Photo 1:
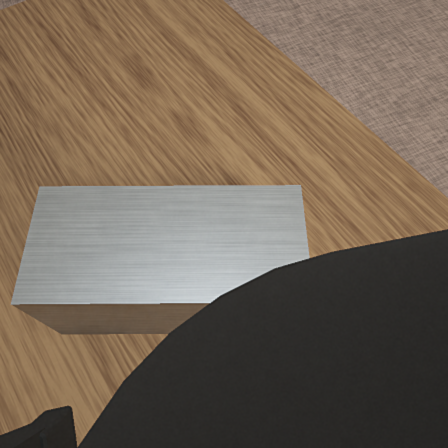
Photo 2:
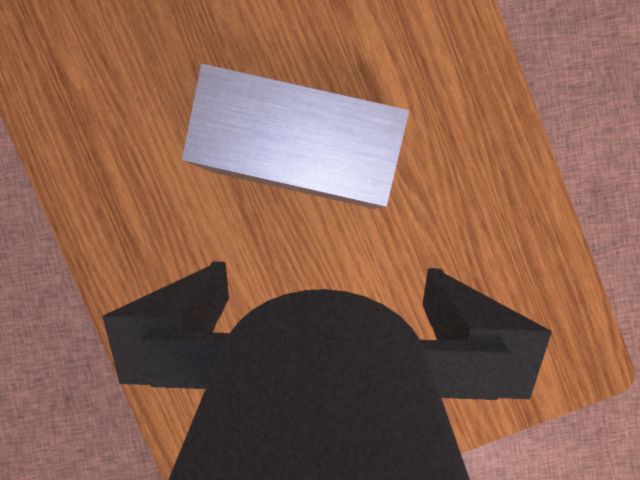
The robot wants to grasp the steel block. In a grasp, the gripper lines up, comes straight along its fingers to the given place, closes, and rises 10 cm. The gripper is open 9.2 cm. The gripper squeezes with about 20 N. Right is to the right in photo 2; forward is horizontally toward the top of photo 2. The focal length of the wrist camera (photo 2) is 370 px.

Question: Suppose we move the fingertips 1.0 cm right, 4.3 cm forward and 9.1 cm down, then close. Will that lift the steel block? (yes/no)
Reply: no

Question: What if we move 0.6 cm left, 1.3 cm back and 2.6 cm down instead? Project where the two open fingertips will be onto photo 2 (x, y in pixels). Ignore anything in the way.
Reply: [230, 296] and [400, 302]

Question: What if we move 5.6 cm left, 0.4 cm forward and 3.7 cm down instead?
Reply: [146, 262] and [307, 267]

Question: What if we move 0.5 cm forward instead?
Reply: [227, 269] and [424, 275]

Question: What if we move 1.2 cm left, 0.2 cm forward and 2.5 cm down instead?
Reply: [217, 270] and [389, 275]

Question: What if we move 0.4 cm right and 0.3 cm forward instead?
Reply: [236, 274] and [433, 281]

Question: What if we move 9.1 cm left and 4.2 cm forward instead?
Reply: [33, 190] and [229, 196]

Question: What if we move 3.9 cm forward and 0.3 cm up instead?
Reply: [224, 197] and [427, 202]

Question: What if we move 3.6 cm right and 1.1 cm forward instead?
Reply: [304, 258] and [503, 264]
